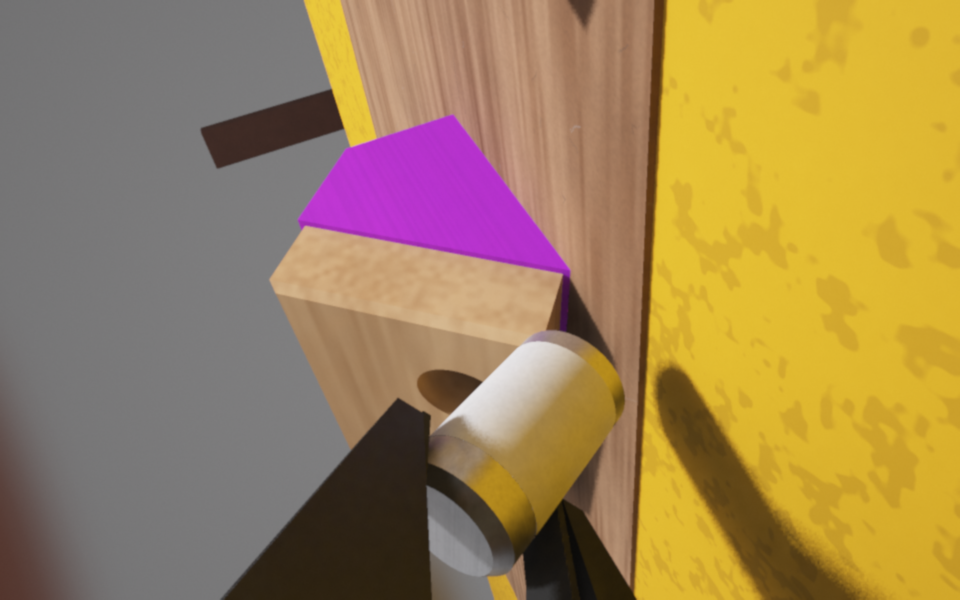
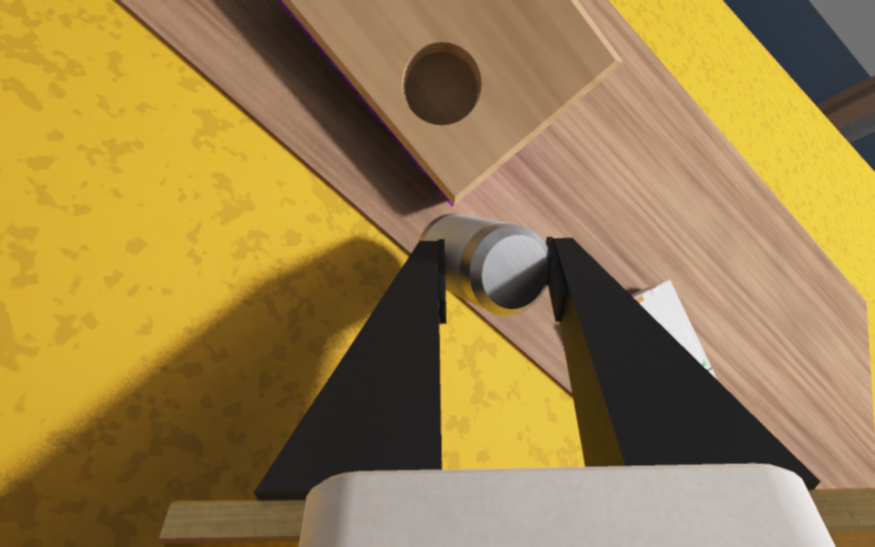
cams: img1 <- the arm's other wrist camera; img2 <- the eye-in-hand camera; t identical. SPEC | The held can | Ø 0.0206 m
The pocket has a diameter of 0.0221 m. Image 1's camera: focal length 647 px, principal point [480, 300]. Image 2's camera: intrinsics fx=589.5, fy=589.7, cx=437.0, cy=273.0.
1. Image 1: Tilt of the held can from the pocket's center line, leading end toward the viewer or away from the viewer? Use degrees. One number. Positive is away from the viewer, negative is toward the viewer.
10
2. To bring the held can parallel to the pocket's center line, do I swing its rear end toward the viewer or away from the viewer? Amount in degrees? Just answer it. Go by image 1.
10 degrees away
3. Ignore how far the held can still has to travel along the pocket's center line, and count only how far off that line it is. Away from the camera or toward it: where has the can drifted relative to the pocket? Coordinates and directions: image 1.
Toward it
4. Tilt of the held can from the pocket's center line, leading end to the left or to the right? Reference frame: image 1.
right
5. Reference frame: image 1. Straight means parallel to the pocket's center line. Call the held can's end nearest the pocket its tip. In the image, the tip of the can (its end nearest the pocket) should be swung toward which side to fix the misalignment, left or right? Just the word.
left
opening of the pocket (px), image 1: [460, 397]
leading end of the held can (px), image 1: [575, 374]
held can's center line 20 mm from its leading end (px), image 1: [512, 448]
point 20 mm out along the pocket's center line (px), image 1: [431, 474]
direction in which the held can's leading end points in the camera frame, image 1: [0.58, -0.50, 0.65]
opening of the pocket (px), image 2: [441, 84]
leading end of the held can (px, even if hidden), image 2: [449, 249]
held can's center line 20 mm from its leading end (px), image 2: [481, 260]
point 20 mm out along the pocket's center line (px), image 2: [442, 75]
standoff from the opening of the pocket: 9.6 mm
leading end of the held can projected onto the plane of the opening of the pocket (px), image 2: [448, 244]
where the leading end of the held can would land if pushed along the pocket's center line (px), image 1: [586, 331]
